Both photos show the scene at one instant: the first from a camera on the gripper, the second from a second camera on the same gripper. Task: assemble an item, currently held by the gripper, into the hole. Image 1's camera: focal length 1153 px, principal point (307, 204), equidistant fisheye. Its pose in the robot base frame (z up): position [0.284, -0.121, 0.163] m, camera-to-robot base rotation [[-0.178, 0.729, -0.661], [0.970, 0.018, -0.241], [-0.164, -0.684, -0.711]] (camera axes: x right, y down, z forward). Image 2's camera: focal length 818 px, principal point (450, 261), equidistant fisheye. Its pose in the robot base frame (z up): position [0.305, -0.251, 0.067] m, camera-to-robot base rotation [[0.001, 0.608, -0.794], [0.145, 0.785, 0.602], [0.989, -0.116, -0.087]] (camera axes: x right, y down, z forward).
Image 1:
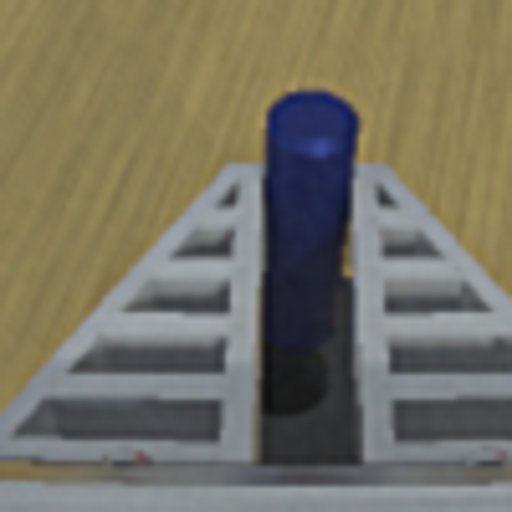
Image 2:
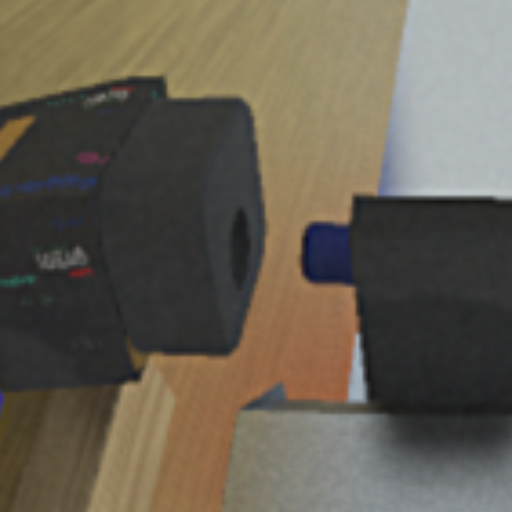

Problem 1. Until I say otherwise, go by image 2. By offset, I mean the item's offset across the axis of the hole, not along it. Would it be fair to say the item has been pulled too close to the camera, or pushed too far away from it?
pushed
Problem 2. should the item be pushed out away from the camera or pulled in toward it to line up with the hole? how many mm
pulled in toward the camera, 3.1 mm
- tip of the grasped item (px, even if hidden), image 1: (298, 324)
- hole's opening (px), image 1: (282, 376)
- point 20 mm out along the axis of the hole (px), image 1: (280, 300)
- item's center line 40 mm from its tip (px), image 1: (311, 139)
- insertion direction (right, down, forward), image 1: [0.00, 0.67, 0.74]
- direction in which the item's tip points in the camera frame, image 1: [-0.05, 0.66, 0.75]
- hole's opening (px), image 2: (240, 248)
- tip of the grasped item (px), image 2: (303, 252)
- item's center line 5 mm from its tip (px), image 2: (329, 253)
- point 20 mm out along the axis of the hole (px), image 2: (345, 250)
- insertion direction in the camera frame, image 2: [-1.00, -0.02, -0.01]
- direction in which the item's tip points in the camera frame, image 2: [-1.00, -0.05, -0.04]
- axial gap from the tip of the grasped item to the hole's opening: 11.7 mm
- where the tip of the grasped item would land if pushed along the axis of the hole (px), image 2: (244, 251)
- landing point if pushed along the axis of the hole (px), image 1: (298, 367)
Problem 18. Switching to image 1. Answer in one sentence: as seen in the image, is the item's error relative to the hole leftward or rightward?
Its error is rightward.
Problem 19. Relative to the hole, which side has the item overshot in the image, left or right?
Right
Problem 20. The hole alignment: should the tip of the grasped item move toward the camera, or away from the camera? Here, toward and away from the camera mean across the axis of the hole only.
toward
